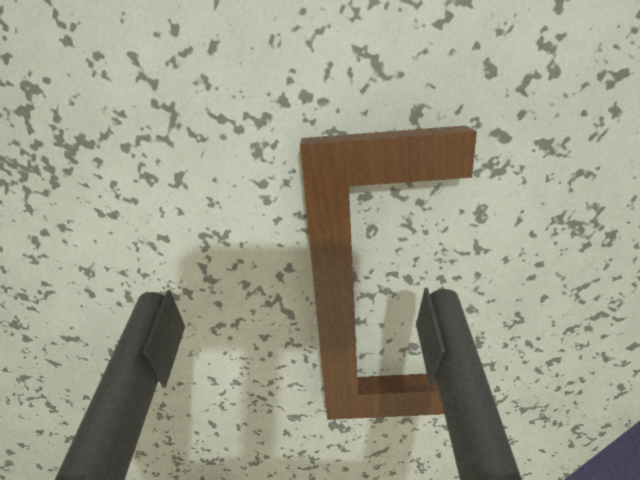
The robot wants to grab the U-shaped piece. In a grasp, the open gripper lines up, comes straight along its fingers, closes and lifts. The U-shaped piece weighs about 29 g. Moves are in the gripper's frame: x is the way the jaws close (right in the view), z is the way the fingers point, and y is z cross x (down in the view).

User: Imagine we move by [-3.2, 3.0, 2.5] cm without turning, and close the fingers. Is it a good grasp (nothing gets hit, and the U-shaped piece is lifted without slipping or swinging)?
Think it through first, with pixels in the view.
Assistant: Open fingertips: [142, 307] and [328, 305]
Their height above the table: 0.8 cm
Way in: a finger hits the U-shaped piece at [331, 330].
Answer: No.
